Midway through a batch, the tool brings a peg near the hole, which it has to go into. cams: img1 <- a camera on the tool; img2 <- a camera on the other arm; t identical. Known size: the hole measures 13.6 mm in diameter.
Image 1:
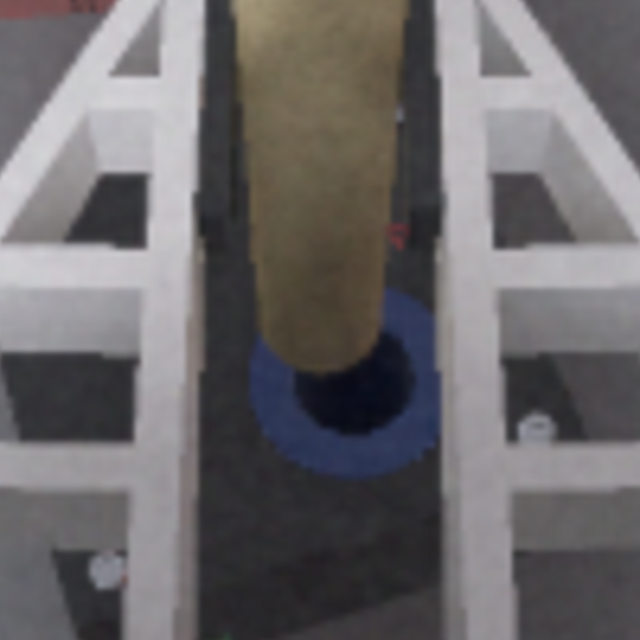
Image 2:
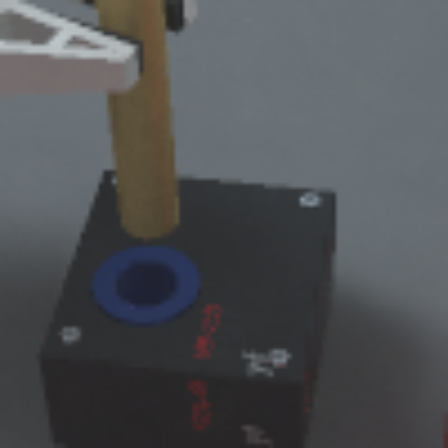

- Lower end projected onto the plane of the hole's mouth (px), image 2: [154, 272]
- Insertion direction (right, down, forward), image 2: [0.01, 0.73, 0.68]
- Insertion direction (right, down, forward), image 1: [0.01, 0.54, 0.84]
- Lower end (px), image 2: [150, 218]
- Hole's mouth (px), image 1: [353, 376]
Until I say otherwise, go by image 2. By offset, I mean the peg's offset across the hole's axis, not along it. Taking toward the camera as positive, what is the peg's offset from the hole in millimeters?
-2.9 mm
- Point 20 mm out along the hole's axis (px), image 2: [139, 214]
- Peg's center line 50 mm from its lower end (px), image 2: [132, 24]
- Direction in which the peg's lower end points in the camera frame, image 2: [0.01, 0.72, 0.69]
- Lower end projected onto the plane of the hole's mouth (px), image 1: [321, 376]
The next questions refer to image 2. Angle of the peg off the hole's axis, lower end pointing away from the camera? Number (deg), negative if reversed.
1
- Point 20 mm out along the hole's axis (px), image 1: [354, 301]
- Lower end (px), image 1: [320, 316]
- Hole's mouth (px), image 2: [146, 282]
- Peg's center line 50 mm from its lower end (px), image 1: [320, 43]
